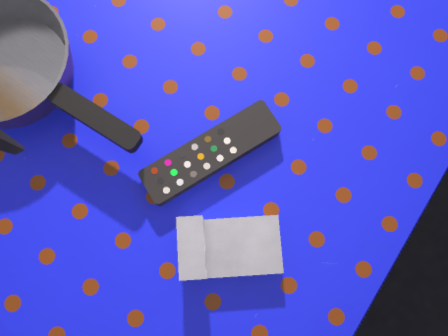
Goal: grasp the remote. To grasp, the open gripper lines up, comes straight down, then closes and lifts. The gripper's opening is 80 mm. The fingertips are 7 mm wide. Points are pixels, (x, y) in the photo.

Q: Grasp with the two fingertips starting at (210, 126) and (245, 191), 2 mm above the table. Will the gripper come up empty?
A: No
